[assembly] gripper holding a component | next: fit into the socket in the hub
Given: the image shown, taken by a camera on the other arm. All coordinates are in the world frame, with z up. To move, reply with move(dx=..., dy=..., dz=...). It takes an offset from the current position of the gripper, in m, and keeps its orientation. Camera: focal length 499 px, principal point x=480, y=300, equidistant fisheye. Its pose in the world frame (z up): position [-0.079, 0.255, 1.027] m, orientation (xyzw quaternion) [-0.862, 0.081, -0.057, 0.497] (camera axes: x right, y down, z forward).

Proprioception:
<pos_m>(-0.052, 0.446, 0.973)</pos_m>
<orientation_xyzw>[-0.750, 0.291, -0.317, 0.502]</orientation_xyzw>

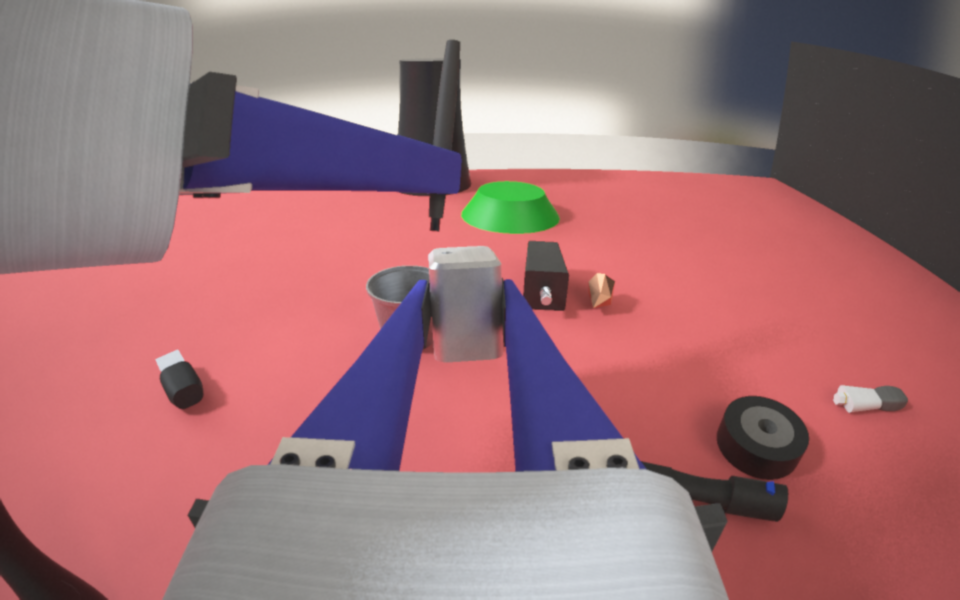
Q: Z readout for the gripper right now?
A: 0.973
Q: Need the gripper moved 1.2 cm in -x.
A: move(dx=-0.012, dy=0.000, dz=0.000)
